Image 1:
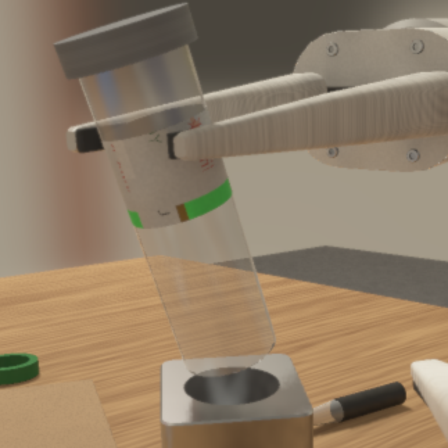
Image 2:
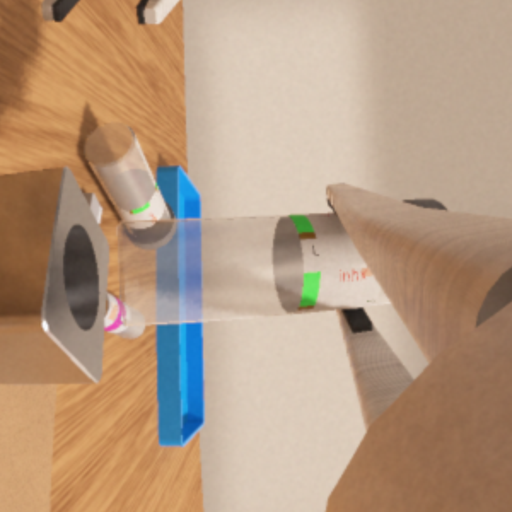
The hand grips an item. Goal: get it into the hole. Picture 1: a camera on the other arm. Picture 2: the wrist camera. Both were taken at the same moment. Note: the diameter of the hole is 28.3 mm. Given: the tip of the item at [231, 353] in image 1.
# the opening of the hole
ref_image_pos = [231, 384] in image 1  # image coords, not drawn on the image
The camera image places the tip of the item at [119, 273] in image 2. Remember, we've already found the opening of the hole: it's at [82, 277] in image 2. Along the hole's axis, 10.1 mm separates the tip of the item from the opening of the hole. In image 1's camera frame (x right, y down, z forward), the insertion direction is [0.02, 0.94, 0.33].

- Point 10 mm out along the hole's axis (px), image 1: [230, 353]
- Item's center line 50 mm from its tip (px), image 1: [176, 190]
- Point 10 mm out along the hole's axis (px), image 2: [118, 274]
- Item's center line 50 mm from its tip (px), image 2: [302, 263]
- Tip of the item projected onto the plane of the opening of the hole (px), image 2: [82, 276]
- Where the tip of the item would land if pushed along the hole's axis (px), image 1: [232, 385]
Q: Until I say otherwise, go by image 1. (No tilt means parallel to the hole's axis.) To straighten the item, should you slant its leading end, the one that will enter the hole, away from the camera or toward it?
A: toward
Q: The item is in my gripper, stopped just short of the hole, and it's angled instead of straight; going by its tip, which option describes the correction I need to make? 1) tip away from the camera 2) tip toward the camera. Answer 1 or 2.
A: 2
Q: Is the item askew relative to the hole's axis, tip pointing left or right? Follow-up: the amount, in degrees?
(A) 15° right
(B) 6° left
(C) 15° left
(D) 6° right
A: A
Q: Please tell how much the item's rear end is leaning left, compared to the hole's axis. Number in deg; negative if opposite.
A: 15
